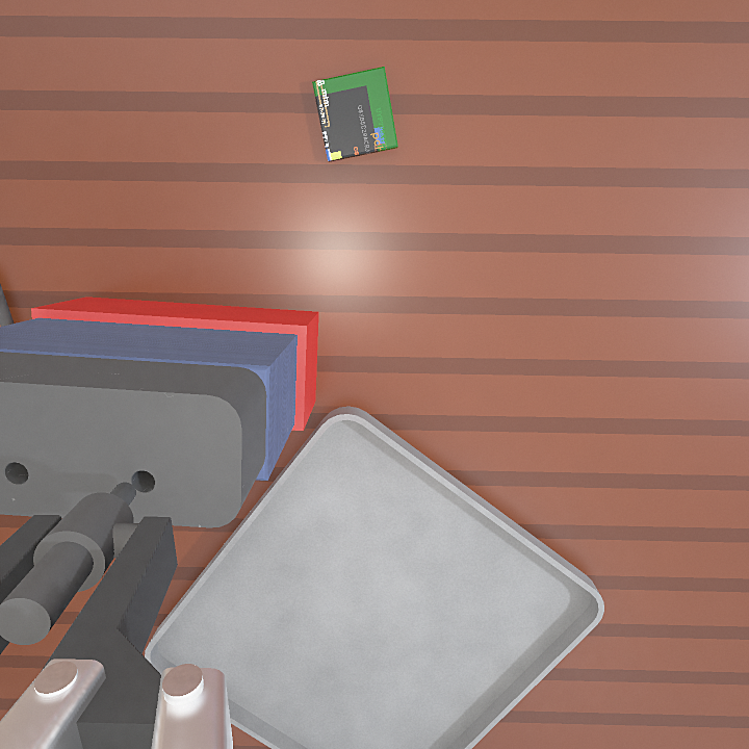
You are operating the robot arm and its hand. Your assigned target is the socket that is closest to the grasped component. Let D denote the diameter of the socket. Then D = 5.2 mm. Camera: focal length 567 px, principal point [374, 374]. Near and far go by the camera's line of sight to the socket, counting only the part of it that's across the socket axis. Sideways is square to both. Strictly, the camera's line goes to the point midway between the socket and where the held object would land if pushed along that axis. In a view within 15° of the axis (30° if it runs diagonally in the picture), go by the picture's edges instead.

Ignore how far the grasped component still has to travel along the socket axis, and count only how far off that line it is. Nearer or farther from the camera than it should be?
farther
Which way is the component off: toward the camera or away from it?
Away from the camera, 2 mm.
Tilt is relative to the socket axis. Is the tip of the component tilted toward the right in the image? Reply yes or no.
no
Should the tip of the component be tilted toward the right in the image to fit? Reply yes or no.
yes
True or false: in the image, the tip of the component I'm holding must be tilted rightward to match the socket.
True
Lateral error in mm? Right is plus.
-1 mm
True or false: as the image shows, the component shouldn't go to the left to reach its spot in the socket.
True
